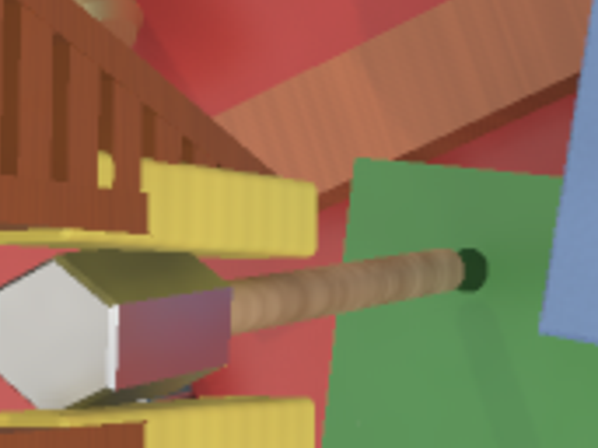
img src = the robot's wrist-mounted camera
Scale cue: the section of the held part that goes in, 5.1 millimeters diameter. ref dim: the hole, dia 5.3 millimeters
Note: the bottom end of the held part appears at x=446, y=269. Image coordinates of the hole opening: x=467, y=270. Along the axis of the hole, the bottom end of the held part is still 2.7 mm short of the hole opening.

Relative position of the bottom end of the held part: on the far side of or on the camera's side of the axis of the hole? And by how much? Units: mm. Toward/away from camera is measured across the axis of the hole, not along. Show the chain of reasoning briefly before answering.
Tip at x=446, y=269, hole at x=467, y=270
Gap along the axis ≈ 2.7 mm
Pushed straight in, it lands at x=457, y=270
Its miss has a component of 10.3 px away from the camera
Scale that way ≈ 7.71 px/mm
Offset = 10.3 / 7.71 = 1.3 mm
So: 1.3 mm to the far side
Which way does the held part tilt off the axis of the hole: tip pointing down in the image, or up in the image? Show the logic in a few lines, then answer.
Tip at x=446, y=269
50 mm back along its center line: x=170, y=318
If it were straight, that would be at x=178, y=252
The difference has a component of 66.4 px down in the image
At about 11.45 px/mm, that's 66.4 / 11.45 = 5.8 mm
Its rear end leans asin(5.8 / 50) = 7° that way, so its tip points up in the image
So: Up
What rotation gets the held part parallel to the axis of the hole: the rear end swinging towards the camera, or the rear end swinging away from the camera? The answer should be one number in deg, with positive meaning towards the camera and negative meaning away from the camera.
1
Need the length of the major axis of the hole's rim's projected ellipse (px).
45
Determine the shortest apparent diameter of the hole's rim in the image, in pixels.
41
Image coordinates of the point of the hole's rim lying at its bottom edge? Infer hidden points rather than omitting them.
x=466, y=292
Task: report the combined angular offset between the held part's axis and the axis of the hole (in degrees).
7
